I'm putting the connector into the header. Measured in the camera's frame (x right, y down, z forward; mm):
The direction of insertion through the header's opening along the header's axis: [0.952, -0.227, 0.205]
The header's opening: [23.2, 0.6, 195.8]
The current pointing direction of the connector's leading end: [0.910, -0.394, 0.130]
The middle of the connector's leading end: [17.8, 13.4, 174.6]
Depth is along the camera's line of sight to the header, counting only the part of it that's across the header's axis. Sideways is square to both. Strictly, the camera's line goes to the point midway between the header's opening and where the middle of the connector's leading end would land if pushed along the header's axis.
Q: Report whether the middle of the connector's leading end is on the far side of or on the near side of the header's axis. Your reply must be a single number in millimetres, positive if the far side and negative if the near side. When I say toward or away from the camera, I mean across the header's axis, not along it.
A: -18

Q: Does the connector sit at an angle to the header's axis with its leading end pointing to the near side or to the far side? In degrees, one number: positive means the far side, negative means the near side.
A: -5

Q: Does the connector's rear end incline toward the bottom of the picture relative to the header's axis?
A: Yes

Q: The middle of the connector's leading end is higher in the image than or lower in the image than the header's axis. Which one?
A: Lower
